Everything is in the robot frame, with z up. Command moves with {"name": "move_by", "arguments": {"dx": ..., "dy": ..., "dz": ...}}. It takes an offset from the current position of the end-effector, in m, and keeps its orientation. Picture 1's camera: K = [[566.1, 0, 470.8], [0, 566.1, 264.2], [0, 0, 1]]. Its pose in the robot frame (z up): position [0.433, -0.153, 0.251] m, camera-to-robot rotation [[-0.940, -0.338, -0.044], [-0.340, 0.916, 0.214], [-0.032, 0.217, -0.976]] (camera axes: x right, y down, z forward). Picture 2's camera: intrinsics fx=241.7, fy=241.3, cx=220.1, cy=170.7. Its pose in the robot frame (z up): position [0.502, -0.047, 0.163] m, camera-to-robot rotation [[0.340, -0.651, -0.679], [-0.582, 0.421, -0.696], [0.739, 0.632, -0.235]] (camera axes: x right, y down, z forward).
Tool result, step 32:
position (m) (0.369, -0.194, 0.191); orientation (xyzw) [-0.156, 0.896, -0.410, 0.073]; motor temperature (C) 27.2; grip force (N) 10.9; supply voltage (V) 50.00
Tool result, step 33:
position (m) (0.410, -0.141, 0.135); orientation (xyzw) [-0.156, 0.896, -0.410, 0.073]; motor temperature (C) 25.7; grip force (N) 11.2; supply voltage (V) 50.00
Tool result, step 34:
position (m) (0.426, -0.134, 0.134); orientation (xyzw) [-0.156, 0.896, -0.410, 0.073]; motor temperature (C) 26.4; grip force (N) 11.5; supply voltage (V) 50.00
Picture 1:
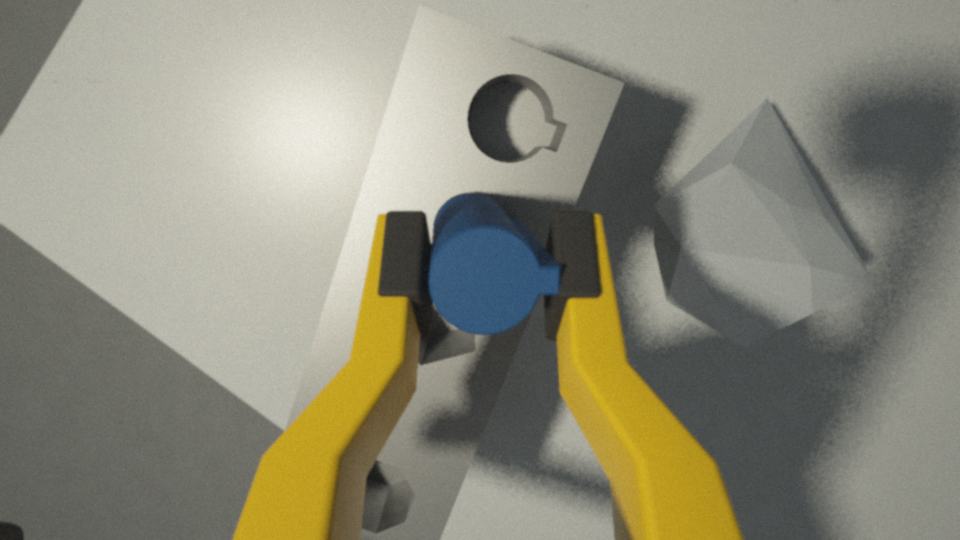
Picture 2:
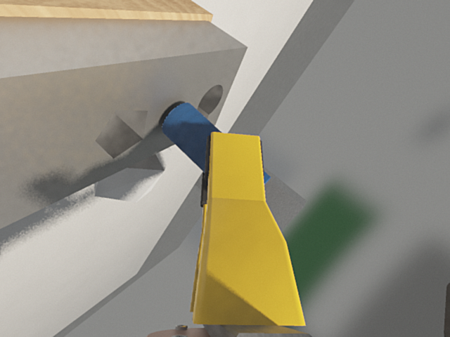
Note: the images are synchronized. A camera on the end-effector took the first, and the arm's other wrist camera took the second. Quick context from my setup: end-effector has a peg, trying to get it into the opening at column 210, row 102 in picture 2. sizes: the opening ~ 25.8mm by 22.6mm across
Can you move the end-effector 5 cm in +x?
{"name": "move_by", "arguments": {"dx": 0.050, "dy": 0.000, "dz": 0.000}}
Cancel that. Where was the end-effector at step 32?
(0.369, -0.194, 0.191)
